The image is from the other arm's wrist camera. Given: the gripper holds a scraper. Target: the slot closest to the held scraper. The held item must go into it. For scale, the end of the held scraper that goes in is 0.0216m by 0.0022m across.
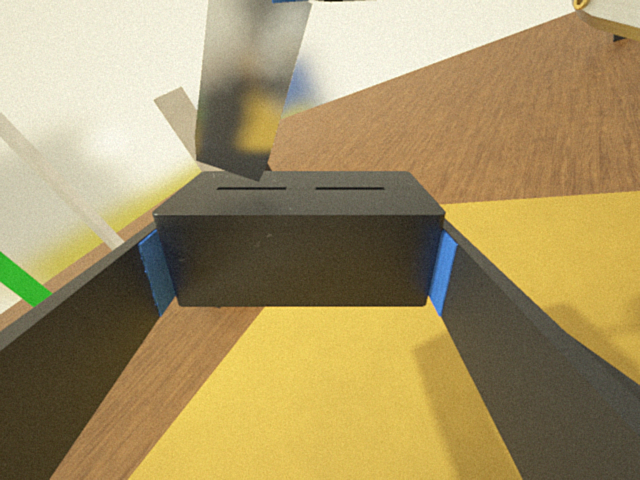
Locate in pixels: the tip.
[228, 170]
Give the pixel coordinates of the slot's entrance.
[251, 188]
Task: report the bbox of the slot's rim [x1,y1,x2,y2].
[215, 186, 286, 190]
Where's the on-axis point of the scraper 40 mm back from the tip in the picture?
[256, 24]
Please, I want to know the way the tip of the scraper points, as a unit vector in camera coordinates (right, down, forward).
[-0.35, 0.70, 0.63]
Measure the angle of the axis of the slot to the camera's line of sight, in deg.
72°
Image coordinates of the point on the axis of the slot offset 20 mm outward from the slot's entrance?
[244, 123]
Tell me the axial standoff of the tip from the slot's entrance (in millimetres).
6.5 mm
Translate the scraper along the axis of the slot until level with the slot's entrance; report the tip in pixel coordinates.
[231, 190]
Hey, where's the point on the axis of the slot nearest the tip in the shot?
[249, 168]
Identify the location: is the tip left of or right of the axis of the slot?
left
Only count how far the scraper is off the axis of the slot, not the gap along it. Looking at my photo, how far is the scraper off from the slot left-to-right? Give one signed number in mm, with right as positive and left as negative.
-6.5 mm
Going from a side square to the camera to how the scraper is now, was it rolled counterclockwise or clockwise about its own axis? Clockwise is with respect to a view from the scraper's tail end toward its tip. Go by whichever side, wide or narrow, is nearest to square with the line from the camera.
clockwise
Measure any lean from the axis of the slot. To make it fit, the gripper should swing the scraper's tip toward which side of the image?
Right
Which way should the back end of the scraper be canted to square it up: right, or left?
It should be canted left.
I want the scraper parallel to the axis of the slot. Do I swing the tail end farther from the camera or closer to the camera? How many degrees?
farther, 18°
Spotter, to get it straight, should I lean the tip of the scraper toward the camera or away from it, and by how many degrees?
Toward the camera, 18°
